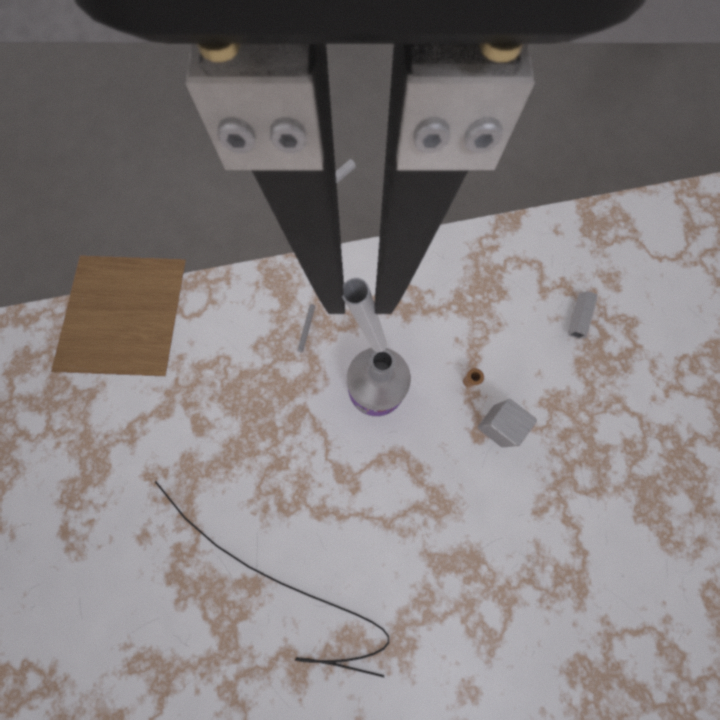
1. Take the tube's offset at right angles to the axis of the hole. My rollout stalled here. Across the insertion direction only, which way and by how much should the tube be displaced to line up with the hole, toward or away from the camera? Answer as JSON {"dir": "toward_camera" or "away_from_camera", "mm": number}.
{"dir": "toward_camera", "mm": 2.7}
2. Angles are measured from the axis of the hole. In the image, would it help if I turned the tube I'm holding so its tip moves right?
No
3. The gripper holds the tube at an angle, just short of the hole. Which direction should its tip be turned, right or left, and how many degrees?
Left, 5.8 degrees
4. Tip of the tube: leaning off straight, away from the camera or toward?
Away
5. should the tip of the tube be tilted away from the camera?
no
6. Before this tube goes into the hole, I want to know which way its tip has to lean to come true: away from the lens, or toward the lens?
Toward the lens
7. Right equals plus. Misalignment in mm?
-4.6 mm
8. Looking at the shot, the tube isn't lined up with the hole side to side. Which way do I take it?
Right
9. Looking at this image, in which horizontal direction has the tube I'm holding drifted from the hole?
To the left.
